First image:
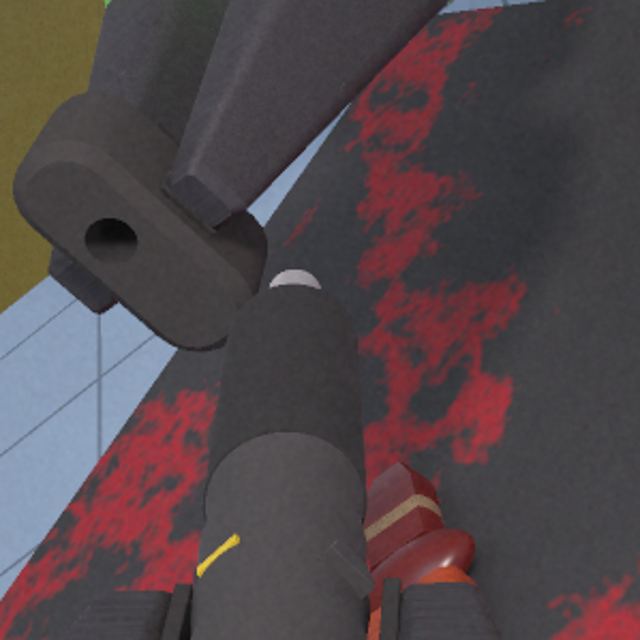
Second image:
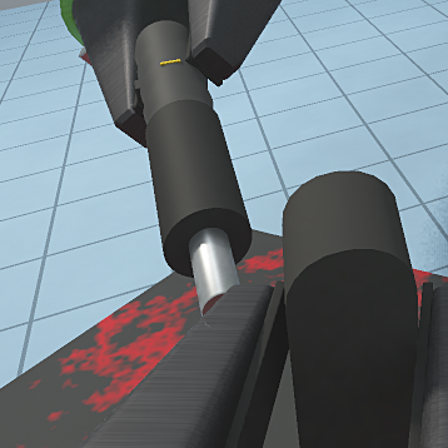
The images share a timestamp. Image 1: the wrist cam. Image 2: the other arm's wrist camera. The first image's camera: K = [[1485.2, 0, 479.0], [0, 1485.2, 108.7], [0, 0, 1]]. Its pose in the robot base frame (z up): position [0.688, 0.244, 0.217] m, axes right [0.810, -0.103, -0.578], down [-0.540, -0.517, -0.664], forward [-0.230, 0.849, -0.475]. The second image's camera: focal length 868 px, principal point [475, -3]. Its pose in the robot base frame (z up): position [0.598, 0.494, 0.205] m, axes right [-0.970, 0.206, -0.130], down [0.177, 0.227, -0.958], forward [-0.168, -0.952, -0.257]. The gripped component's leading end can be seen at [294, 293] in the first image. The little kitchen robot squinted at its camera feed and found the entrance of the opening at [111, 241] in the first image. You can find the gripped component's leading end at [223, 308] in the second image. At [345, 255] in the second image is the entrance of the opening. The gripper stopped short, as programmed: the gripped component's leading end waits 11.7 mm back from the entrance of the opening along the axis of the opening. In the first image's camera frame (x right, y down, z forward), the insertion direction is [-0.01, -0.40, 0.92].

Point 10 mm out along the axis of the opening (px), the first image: [92, 283]
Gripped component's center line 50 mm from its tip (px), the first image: [284, 518]
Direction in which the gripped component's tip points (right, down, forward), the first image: [-0.10, -0.25, 0.96]
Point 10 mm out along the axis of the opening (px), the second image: [338, 208]
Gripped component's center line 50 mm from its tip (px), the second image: [182, 124]
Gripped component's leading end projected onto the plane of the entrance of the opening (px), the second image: [219, 371]
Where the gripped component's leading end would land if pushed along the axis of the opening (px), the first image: [304, 243]

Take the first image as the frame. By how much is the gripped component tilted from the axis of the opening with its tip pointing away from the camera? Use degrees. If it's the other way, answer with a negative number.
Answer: +11

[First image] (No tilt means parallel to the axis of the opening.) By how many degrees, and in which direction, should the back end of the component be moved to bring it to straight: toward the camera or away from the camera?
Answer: 11°, away from the camera

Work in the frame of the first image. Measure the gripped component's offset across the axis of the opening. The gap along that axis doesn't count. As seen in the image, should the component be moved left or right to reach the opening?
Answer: Left

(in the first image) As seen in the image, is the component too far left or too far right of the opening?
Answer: Too far right

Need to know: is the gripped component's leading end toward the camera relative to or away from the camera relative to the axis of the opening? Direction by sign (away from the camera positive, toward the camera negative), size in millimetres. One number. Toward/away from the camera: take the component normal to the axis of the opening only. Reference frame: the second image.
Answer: +16.7

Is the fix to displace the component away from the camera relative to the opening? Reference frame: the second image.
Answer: No
